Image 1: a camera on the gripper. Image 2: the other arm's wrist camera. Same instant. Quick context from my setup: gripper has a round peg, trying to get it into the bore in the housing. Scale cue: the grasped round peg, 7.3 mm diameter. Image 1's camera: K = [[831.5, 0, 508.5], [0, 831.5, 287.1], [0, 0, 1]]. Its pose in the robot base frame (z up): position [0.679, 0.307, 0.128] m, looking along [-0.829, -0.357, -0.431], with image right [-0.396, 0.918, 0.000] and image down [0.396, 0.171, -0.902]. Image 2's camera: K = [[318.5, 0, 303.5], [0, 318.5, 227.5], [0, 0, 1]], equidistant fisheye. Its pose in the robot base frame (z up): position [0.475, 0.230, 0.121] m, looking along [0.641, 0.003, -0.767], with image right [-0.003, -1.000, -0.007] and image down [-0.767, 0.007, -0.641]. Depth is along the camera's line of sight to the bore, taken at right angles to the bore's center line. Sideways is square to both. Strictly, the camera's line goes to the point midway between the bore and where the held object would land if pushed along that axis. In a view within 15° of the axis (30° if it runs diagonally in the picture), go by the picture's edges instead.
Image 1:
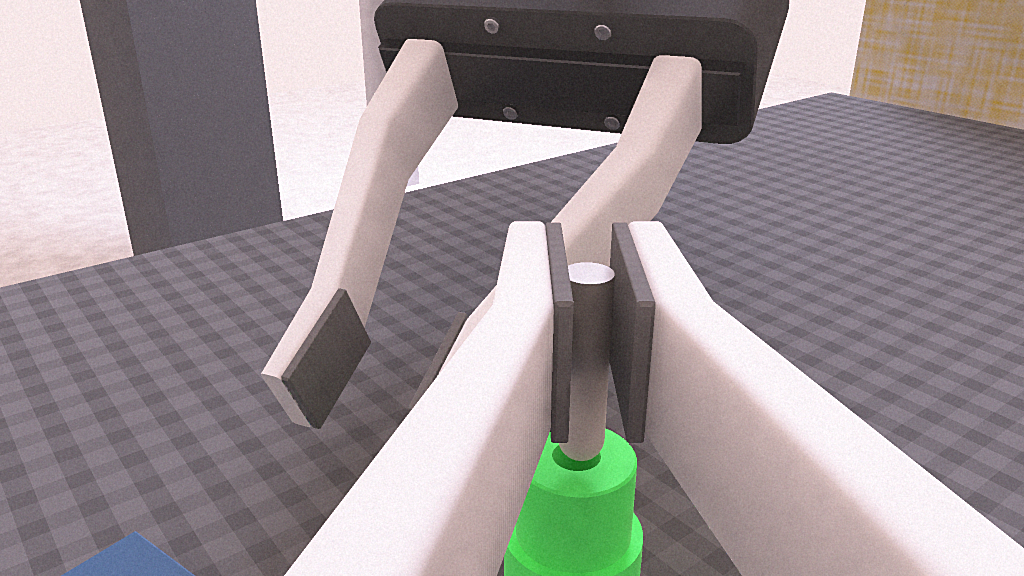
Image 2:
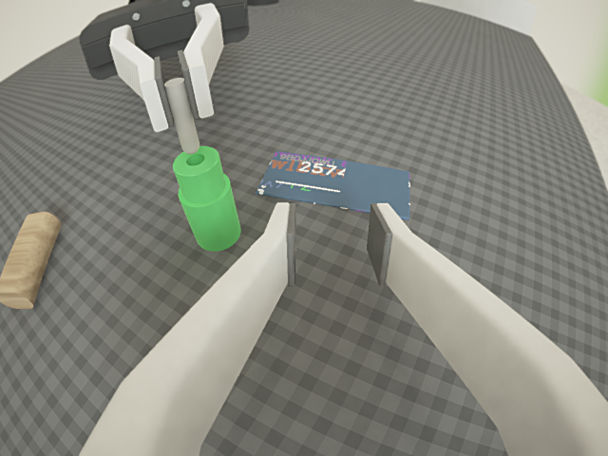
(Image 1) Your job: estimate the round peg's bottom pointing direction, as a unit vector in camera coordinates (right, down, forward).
[0.00, 0.90, 0.43]
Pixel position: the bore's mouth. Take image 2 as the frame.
[195, 159]
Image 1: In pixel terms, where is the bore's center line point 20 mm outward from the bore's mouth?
[581, 347]
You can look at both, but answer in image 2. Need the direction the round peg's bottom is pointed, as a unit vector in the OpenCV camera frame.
[0.01, 0.64, 0.77]
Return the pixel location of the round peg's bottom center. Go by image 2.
[192, 152]
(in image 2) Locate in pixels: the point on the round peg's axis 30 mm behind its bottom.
[175, 86]
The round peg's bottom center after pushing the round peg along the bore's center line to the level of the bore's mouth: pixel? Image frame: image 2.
[193, 156]
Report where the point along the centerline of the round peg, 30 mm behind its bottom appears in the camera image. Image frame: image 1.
[588, 282]
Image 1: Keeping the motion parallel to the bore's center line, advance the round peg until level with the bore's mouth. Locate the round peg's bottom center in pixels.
[579, 466]
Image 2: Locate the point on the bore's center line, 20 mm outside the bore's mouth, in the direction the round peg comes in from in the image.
[183, 117]
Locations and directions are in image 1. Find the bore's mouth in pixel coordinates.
[576, 455]
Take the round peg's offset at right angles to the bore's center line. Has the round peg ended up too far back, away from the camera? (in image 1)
No
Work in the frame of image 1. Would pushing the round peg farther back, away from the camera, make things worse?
No
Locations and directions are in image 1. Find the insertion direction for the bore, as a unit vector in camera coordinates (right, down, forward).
[0.00, 0.90, 0.43]
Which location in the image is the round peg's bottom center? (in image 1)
[580, 455]
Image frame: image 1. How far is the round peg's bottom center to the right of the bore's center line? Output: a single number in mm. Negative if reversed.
0.6
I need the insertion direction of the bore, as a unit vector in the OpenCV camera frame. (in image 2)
[0.01, 0.64, 0.77]
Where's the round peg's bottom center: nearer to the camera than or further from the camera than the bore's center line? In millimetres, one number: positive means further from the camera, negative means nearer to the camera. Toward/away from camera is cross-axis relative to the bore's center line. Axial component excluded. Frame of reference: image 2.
2.8
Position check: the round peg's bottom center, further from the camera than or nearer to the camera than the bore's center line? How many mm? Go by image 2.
Further, 2.8 mm
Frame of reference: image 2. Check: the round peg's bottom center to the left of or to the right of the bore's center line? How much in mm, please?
Left, 0.3 mm
